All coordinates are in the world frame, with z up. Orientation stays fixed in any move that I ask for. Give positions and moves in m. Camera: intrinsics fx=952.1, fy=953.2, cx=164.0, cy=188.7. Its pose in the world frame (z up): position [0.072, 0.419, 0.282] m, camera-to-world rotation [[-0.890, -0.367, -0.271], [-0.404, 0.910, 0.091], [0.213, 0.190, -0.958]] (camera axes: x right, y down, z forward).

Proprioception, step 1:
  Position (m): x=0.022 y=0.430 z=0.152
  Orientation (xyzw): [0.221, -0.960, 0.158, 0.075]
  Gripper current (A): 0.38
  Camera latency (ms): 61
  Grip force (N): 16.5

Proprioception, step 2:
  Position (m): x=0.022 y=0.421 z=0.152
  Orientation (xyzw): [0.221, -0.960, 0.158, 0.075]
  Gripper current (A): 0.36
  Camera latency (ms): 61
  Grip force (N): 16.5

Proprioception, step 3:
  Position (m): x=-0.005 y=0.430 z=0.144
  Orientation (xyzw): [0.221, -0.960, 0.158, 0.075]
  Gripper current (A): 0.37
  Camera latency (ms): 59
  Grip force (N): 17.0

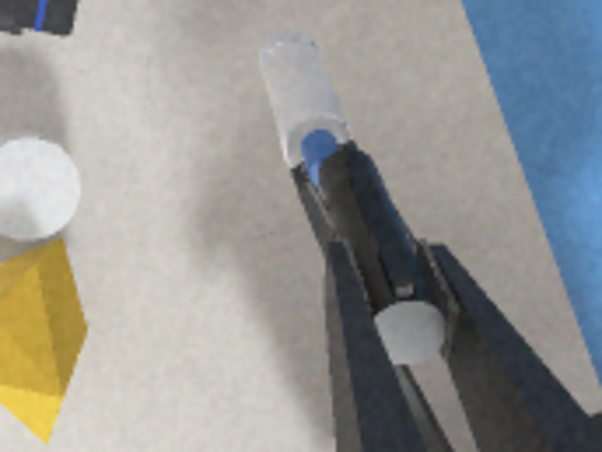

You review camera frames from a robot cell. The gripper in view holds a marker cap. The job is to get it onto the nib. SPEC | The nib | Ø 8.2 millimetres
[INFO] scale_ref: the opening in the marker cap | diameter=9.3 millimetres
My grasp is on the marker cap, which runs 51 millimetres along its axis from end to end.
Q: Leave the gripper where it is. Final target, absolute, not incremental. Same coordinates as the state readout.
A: x=-0.005 y=0.430 z=0.144

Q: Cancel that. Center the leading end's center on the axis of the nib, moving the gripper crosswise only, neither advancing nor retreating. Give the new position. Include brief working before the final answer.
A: Now at x=-0.005 y=0.430 z=0.144
Move by x=-0.001 y=0.005 z=-0.002
x: -0.005 - 0.001 = -0.006
y: 0.430 + 0.005 = 0.435
z: 0.144 - 0.002 = 0.142
Final answer: x=-0.006 y=0.435 z=0.142

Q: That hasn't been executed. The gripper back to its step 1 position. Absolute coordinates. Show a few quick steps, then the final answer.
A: Now at x=-0.005 y=0.430 z=0.144
Move by x=0.027 y=0.000 z=0.008
x: -0.005 + 0.027 = 0.022
y: 0.430 + 0.000 = 0.430
z: 0.144 + 0.008 = 0.152
Final answer: x=0.022 y=0.430 z=0.152
